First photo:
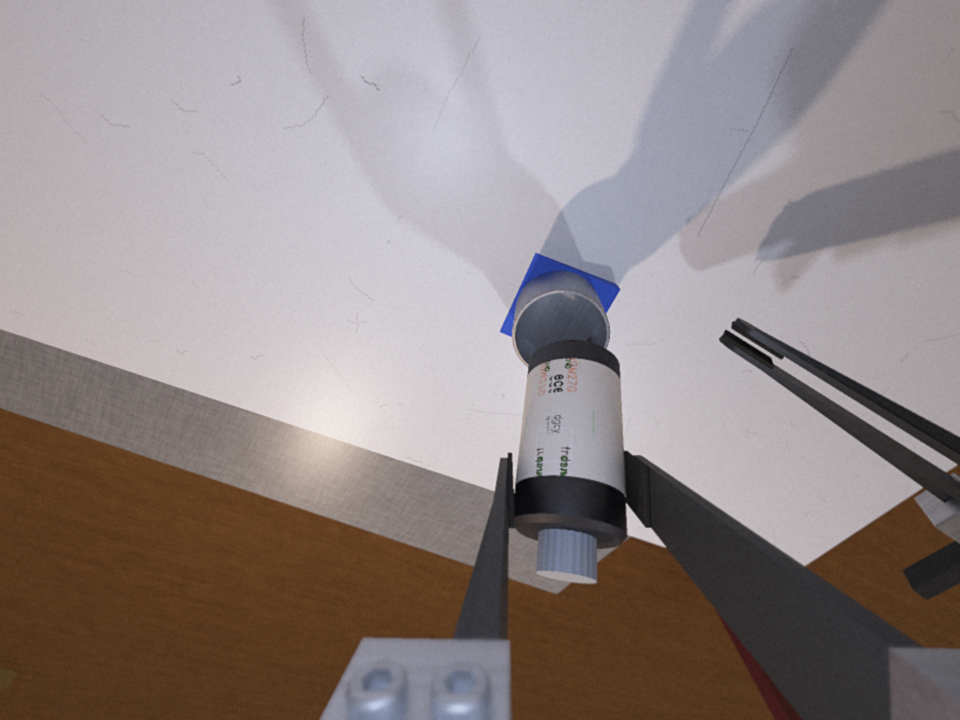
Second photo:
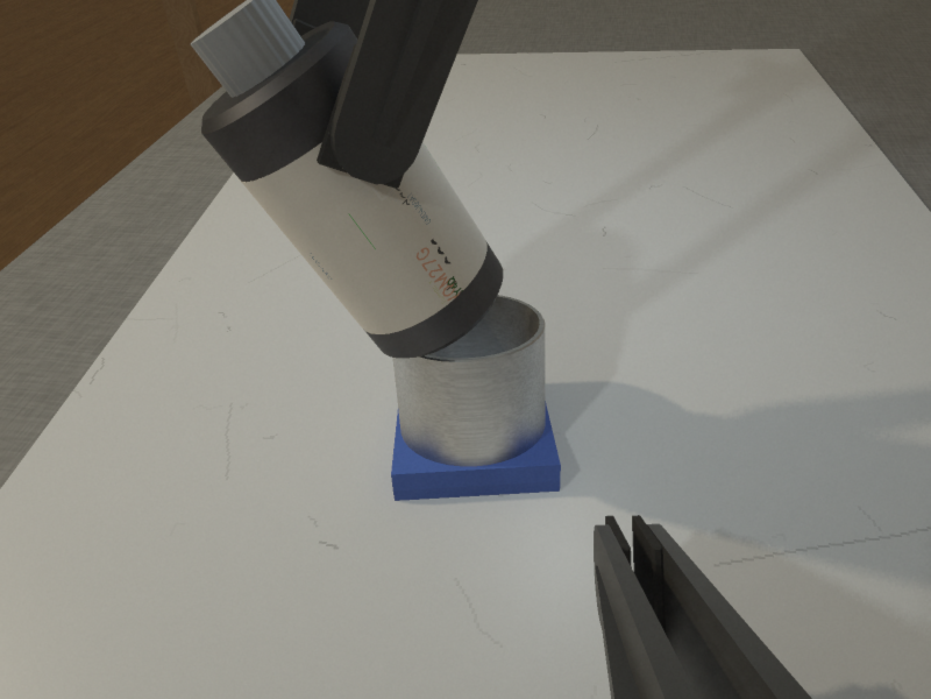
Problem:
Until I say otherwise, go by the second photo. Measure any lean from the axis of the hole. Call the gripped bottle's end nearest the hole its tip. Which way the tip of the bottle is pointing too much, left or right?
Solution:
It points too much to the right.
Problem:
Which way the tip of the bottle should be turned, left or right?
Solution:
It should be turned to the left.
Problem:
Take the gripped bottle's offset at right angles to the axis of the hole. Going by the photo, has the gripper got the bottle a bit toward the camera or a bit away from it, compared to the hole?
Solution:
A bit toward the camera, 9 mm.
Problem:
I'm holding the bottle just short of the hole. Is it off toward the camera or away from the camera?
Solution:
It's off toward the camera.
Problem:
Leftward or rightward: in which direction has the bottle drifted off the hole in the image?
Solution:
Leftward
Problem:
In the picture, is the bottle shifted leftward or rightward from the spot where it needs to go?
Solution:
It's shifted leftward.
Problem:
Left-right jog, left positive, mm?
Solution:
-6 mm
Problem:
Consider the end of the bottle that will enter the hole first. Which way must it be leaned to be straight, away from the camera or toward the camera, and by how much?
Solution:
Toward the camera, 8°
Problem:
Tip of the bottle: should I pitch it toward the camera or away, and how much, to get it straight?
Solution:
Toward, 8°
